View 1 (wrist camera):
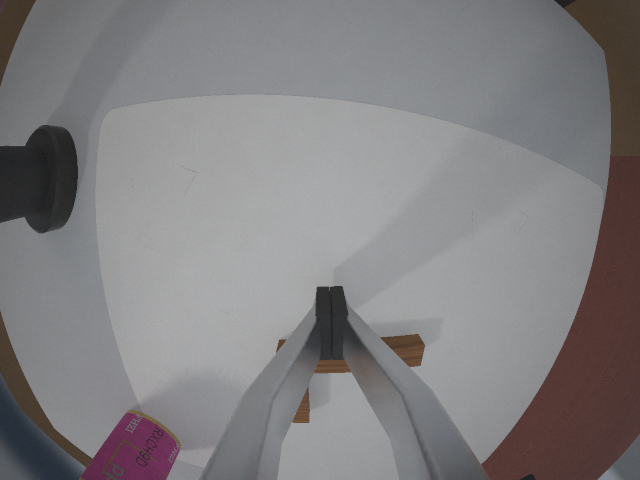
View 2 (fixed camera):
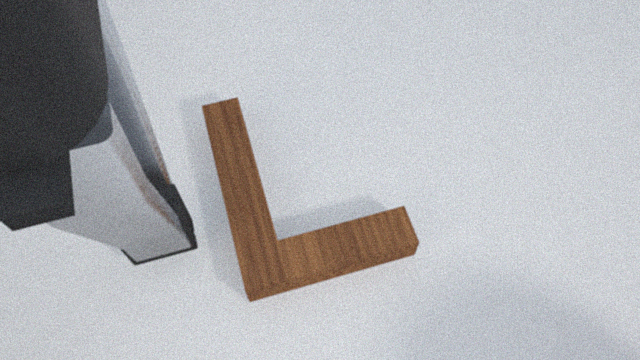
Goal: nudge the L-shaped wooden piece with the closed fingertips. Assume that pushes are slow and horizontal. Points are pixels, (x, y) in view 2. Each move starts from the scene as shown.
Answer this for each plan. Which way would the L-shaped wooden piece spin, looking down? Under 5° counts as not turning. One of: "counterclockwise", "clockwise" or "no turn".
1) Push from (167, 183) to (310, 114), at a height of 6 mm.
clockwise
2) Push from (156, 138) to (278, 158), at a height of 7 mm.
clockwise
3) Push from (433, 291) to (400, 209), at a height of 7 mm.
counterclockwise
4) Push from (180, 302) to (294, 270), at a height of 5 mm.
counterclockwise
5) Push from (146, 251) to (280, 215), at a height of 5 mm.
no turn
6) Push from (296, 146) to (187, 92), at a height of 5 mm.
counterclockwise
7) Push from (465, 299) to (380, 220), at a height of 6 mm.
counterclockwise
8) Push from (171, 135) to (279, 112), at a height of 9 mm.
clockwise
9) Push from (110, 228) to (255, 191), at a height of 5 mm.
clockwise
